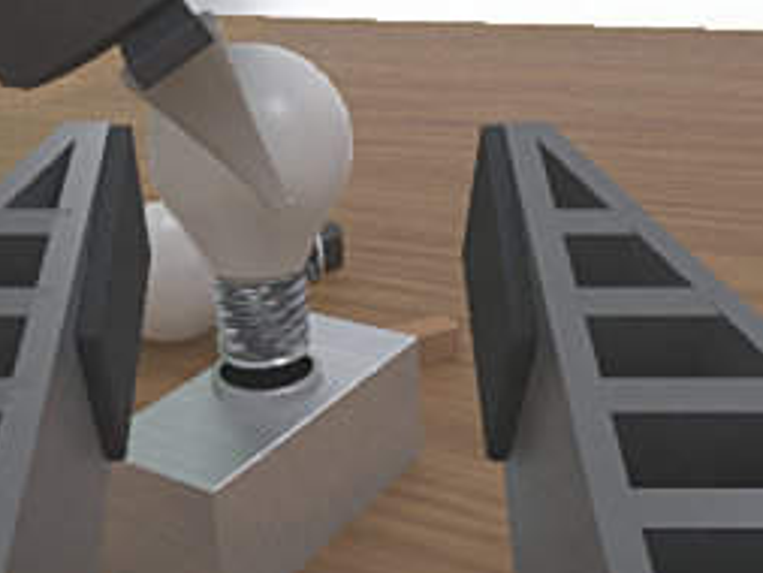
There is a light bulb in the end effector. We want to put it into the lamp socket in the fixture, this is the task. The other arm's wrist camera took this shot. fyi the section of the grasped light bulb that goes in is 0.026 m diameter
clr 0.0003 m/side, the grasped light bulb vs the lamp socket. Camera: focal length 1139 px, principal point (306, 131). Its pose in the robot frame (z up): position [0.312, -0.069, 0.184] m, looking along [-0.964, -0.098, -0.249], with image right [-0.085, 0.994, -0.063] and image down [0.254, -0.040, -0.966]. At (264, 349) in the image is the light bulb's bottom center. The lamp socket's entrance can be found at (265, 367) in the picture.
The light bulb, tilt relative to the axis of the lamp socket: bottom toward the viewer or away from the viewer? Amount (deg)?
0°
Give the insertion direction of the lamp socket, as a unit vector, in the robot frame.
[0.00, 0.00, -1.00]
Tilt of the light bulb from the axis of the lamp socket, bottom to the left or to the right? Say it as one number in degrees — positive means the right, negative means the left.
0
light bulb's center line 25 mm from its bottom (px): (258, 264)
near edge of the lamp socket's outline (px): (267, 389)
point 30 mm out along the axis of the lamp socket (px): (257, 265)
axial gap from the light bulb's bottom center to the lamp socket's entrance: 5.3 mm
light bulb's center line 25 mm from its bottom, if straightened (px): (257, 264)
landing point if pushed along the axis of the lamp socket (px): (266, 367)
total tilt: 0°
